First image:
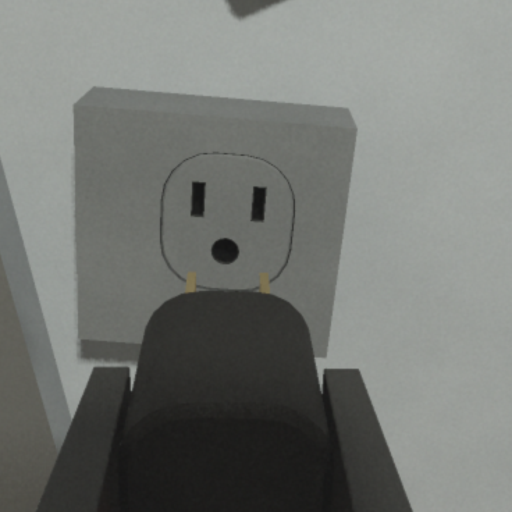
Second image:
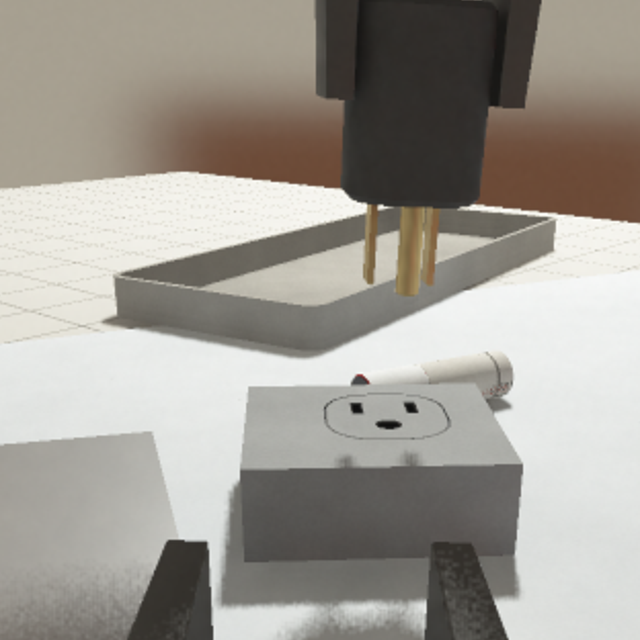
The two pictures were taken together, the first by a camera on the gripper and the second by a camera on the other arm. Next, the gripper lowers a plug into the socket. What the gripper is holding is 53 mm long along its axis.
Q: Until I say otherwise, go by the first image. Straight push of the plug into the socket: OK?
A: Not yet. Swing the plug's tail end 2 deg left, pivoting on its tip. Roll it 3 deg clockwise, as seen from its tail end. Move the plug 2 mm left and 6 mm toward the camera. Then push it straight in.
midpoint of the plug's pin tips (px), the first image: (227, 313)
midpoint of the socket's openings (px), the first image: (226, 225)
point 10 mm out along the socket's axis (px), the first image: (224, 241)
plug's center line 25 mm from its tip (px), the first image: (226, 382)
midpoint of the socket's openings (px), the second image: (386, 415)
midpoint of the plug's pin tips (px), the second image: (401, 287)
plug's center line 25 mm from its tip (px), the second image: (410, 161)
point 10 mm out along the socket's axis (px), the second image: (387, 373)
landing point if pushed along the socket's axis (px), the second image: (397, 424)
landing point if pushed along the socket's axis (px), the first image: (234, 253)
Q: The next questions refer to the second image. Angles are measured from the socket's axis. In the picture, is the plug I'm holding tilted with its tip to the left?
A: Yes
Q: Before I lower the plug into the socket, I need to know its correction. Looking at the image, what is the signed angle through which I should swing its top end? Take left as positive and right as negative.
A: 2°
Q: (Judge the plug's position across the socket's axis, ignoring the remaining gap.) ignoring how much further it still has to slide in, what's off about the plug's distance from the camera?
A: it's too close
